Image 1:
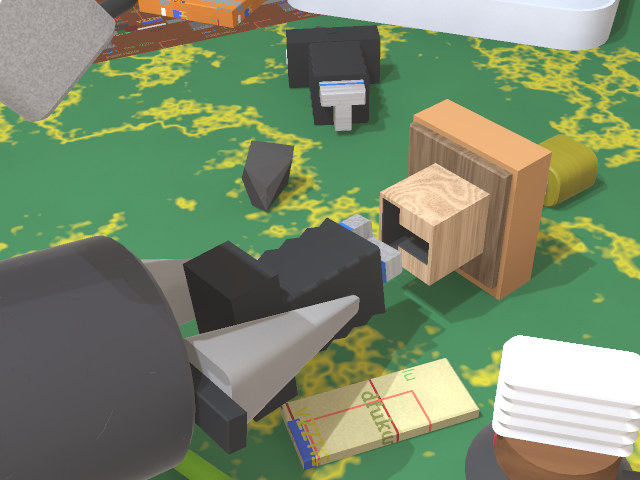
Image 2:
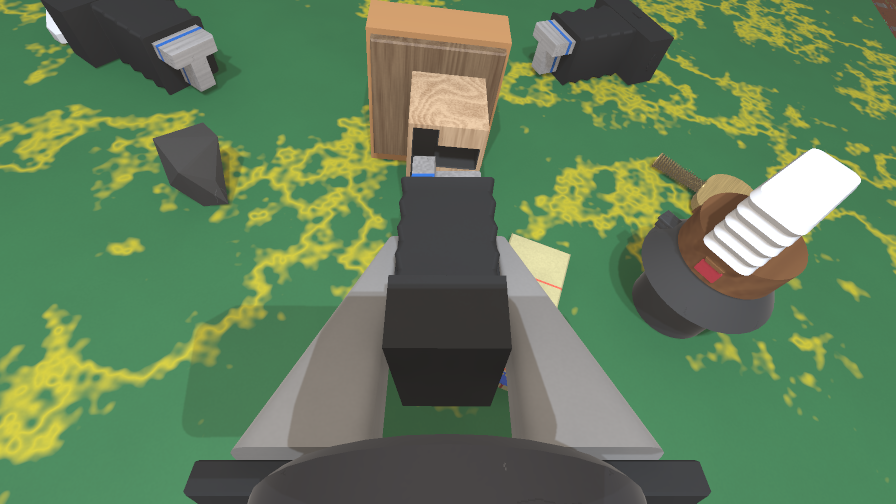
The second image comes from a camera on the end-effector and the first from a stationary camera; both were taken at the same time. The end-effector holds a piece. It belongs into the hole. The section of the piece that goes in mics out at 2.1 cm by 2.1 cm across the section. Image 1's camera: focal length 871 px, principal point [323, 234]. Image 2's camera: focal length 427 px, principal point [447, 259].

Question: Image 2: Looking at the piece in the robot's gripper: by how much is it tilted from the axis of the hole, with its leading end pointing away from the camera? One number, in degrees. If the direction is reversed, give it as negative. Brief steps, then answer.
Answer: If it were straight, the piece would be seen about 46° from end-on
It's seen about 47° from end-on
Its tail end leans 47 - 46 = 1° further from the camera, so its leading end points nearer to the camera
Final answer: -1
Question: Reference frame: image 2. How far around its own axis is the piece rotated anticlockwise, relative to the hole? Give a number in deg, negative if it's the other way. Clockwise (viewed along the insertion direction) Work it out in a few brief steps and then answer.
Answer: Across its leading end, its midline runs from [416, 178] to [478, 179]
Matched to the hole, that would run from [416, 176] to [477, 181]
So it's rolled about 6° anticlockwise
Final answer: 6
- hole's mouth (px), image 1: [404, 238]
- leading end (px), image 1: [381, 249]
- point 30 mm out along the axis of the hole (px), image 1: [339, 276]
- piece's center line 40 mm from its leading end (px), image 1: [288, 304]
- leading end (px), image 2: [447, 178]
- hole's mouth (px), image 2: [444, 157]
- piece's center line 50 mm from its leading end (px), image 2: [447, 321]
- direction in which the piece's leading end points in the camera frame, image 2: [0.00, -0.85, 0.53]
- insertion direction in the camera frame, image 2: [0.00, -0.84, 0.54]
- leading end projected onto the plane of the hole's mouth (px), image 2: [447, 153]
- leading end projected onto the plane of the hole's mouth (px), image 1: [406, 235]
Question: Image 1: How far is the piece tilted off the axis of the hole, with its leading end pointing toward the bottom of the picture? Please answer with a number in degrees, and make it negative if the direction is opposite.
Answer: -1
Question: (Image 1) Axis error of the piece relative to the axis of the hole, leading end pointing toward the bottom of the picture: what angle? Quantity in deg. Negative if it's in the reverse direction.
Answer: -1
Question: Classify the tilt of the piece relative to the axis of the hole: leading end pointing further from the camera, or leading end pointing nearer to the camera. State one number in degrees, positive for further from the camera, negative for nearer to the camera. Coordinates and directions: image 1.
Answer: -1
